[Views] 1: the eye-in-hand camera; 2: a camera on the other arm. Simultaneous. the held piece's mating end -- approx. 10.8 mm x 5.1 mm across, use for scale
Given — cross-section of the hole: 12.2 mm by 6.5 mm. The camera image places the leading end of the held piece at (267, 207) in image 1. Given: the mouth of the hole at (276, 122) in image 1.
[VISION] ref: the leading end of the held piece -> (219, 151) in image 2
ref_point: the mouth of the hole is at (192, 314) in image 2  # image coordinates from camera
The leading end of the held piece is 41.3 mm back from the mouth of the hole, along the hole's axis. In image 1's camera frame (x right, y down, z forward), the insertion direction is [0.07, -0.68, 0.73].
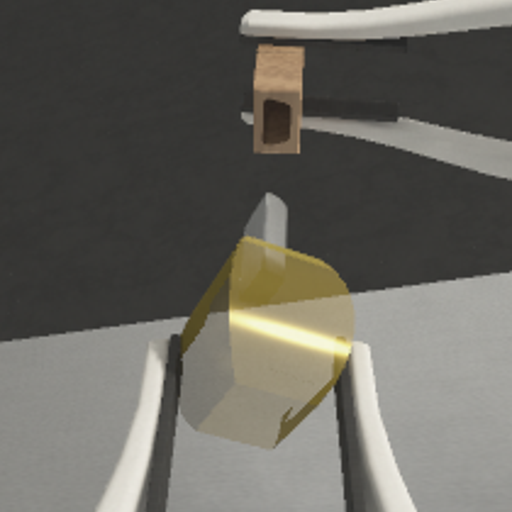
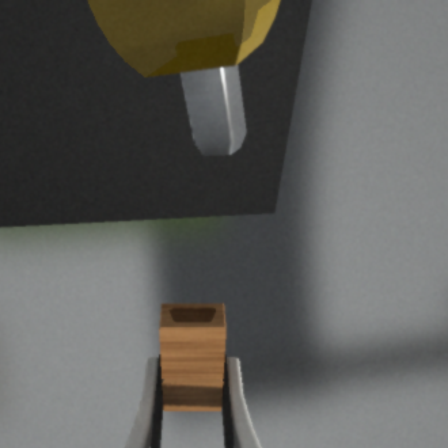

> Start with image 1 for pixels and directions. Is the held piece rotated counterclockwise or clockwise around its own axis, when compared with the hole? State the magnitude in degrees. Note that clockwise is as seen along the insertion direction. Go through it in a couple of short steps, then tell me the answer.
Across its tip, its midline runs from (258, 204) to (276, 210)
Matched to the hole, that would run from (258, 207) to (277, 207)
So it's rolled about 24° clockwise
Answer: 24° clockwise

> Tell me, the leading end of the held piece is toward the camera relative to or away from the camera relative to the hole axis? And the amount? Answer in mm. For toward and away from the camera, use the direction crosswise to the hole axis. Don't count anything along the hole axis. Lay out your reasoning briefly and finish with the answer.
Image 1: tip at (267, 207), hole at (276, 122)
Image 2: tip at (219, 151), hole at (192, 314)
Let g be the gap along the axis, d the offset away from image 1's camera, and s the offset to the right in image 1
s ≈ -0.6 mm
In image 1 it looks 15.9 mm out along the axis: 0.5 g + 0.87 d = 15.9
In image 2 it looks 32.9 mm out along the axis: 0.79 g + 0.03 d - 0.61 s = 32.9
Solving: g = 41.4 mm, d = -5.5 mm
Answer: 5.5 mm toward

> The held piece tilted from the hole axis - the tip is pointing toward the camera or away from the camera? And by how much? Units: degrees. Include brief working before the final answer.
Tip at (267, 207)
30 mm back along its center line: (259, 336)
If it were straight, that would be at (259, 312)
The difference has a component of 26.4 px away from the camera
At about 4.34 px/mm, that's 26.4 / 4.34 = 6.1 mm
Its tail end leans asin(6.1 / 30) = 12° that way, so its tip points toward the camera
Answer: 12° toward

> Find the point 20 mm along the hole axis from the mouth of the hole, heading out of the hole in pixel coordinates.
(273, 170)

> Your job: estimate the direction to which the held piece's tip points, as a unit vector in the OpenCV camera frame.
[0.06, -0.81, 0.58]

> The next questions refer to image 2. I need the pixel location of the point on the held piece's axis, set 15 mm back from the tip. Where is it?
(206, 70)

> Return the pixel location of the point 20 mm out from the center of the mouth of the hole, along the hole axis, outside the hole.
(192, 245)

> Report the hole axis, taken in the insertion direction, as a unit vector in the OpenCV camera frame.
[0.01, 0.76, 0.65]

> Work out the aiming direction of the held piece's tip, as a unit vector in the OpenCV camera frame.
[0.21, 0.74, 0.64]

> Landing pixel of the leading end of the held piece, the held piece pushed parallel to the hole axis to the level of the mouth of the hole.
(213, 314)

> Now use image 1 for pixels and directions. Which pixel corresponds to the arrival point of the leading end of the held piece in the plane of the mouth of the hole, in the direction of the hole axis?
(275, 101)

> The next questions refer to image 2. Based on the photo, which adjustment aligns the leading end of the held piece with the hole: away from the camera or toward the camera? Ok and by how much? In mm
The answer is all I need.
0.5 mm toward
